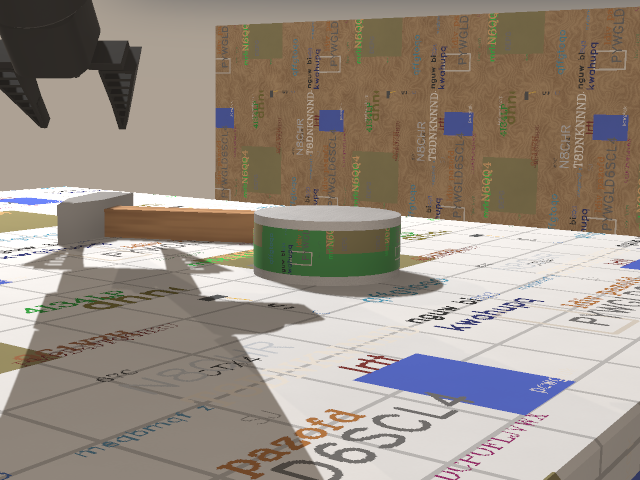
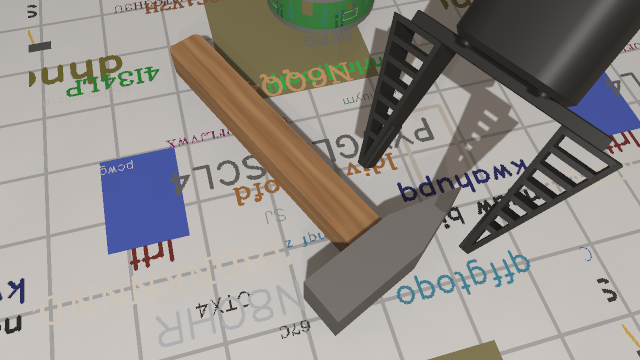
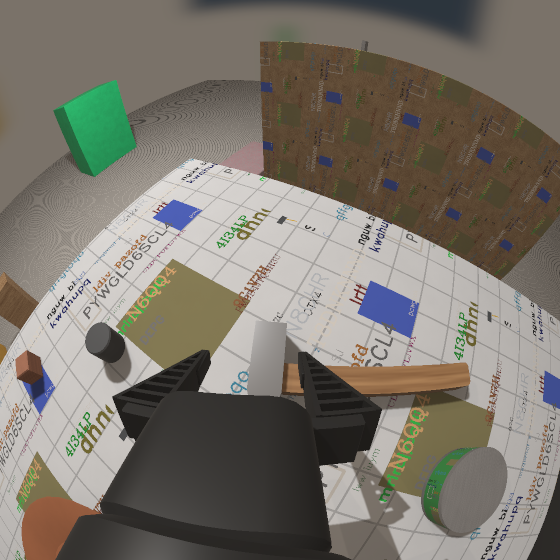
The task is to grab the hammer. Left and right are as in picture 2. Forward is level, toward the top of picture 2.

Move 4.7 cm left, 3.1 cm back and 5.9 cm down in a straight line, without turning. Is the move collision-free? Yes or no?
Yes
